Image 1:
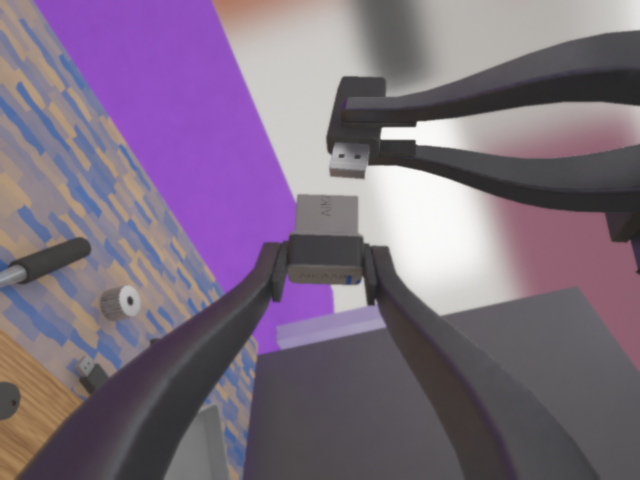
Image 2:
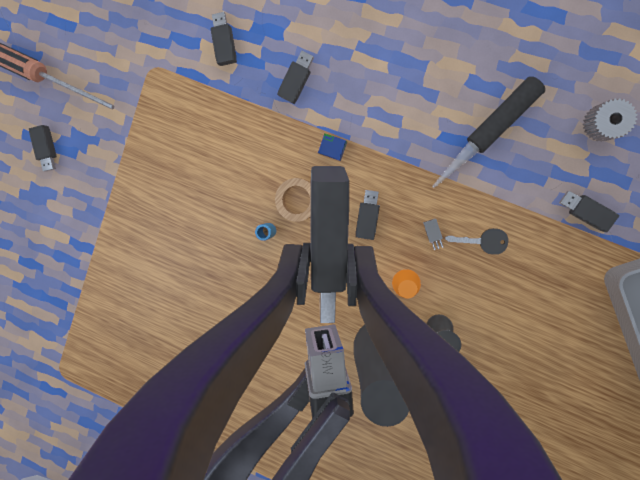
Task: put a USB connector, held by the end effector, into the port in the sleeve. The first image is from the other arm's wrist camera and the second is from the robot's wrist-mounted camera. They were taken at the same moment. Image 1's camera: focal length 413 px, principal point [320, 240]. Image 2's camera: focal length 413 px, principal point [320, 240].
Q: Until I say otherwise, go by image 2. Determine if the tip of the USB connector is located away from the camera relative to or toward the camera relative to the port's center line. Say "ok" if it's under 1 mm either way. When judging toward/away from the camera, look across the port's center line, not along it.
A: Toward

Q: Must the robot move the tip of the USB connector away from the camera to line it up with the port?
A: Yes

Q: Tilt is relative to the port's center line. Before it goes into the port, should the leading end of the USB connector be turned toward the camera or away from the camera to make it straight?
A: toward

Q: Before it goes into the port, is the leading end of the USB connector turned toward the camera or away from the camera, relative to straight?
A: away

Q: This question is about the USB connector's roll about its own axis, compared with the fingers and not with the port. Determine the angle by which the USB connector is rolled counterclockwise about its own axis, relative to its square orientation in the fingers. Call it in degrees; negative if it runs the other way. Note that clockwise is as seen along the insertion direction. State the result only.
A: 4.1

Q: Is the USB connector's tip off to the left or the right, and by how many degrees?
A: The left, 5.6°

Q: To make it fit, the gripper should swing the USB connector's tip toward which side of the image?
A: Right

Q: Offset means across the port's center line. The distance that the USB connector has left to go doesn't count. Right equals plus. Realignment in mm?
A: -2 mm

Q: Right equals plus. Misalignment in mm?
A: 2 mm

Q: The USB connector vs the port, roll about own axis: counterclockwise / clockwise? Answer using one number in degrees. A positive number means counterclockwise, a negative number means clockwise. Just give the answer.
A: -5.2
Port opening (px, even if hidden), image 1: [327, 204]
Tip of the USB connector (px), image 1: [347, 174]
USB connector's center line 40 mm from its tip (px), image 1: [362, 94]
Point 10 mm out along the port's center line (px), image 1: [328, 177]
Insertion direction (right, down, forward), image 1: [-0.04, 0.89, -0.45]
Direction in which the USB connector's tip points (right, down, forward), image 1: [-0.17, 0.84, -0.52]
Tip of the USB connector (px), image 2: [326, 312]
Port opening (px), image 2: [323, 339]
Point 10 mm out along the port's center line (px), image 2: [320, 312]
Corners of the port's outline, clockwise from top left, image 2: [313, 331], [328, 329], [333, 348], [317, 350]
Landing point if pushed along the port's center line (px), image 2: [330, 348]
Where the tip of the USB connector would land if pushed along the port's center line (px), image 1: [346, 207]

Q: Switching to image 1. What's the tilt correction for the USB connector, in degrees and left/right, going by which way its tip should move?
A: 7.7° right

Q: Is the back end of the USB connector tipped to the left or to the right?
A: right
